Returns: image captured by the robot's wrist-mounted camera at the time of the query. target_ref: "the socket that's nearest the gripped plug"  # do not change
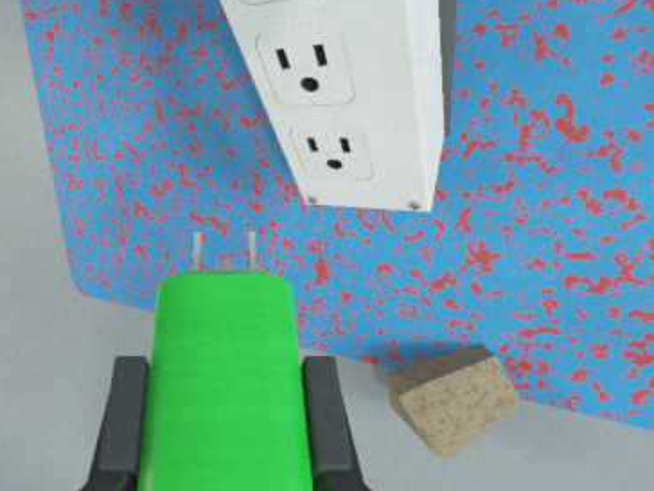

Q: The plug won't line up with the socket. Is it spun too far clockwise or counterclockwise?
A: It's spun 22° too far clockwise.

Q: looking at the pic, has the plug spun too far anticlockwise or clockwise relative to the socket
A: clockwise

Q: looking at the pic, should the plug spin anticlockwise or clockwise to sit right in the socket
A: anticlockwise

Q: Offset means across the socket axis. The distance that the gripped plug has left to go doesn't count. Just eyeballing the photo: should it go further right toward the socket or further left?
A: It should go further right.

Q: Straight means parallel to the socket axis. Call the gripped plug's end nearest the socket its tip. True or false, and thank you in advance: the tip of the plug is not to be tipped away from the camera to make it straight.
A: True

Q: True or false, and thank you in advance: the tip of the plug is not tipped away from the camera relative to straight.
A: False

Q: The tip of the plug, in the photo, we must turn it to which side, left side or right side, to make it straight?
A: right

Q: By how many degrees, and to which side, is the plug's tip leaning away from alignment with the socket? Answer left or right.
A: 19 degrees, left

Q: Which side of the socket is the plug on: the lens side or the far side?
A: the lens side

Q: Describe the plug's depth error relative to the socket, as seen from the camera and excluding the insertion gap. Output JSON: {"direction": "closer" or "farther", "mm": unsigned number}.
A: {"direction": "closer", "mm": 2.8}

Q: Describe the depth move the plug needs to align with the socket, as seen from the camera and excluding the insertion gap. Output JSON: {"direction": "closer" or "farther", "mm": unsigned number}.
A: {"direction": "farther", "mm": 2.8}
